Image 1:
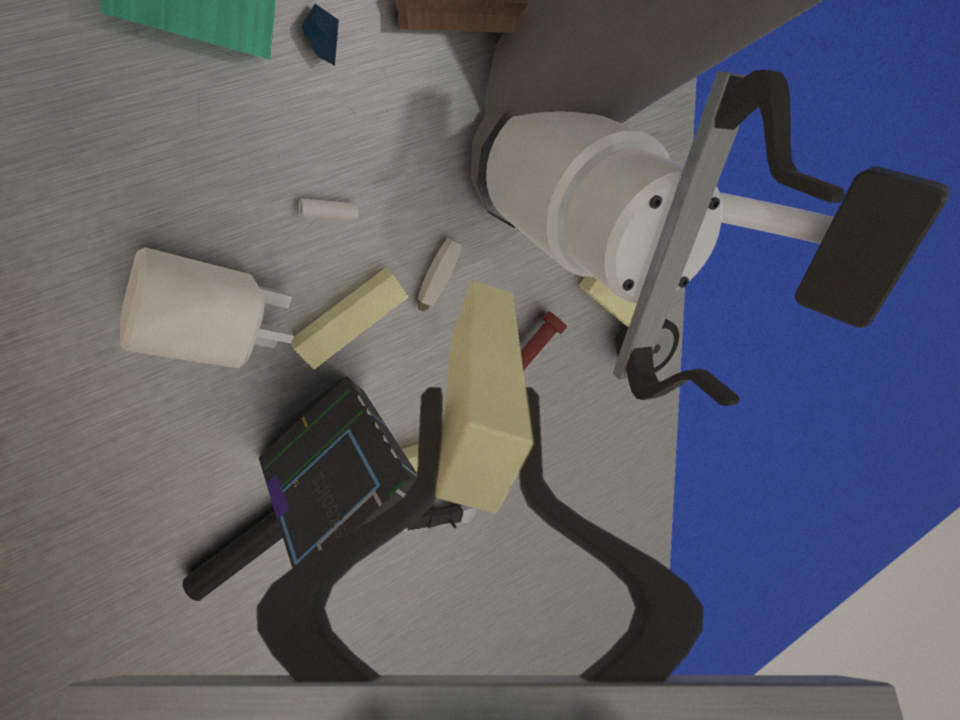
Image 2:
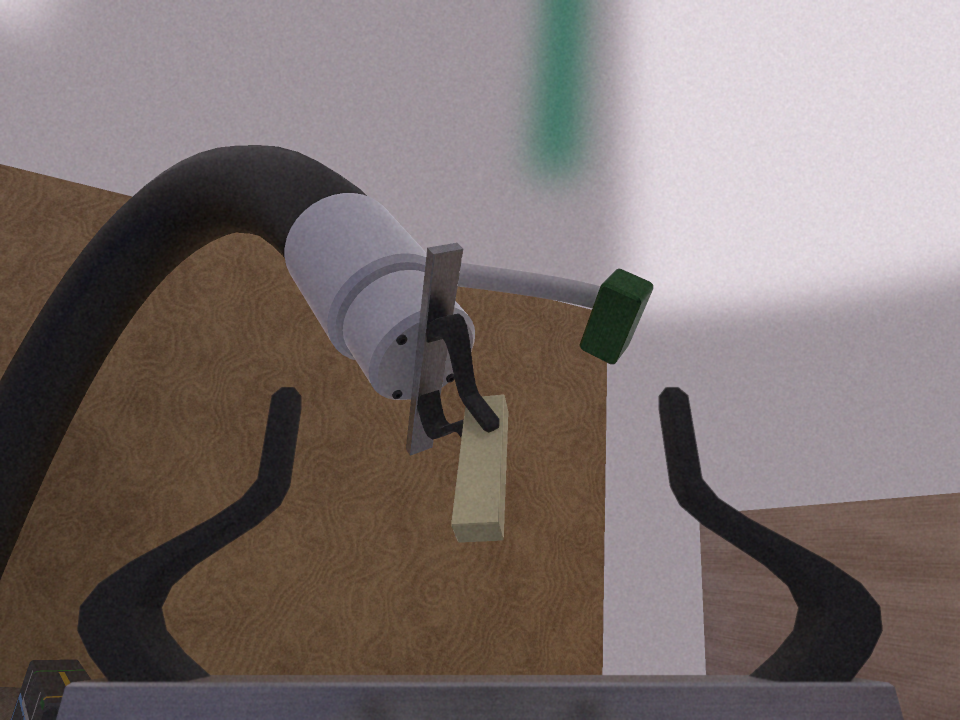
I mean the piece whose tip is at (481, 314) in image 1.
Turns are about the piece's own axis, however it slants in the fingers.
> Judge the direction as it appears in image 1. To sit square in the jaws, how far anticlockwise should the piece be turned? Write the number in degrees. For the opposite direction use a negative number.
19.9

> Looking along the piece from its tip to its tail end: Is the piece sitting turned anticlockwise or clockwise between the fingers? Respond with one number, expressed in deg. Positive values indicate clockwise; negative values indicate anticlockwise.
-19.9

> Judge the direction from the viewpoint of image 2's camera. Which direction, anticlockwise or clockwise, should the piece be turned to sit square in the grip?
Clockwise

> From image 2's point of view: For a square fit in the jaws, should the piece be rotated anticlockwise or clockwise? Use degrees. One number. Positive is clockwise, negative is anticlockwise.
19.9
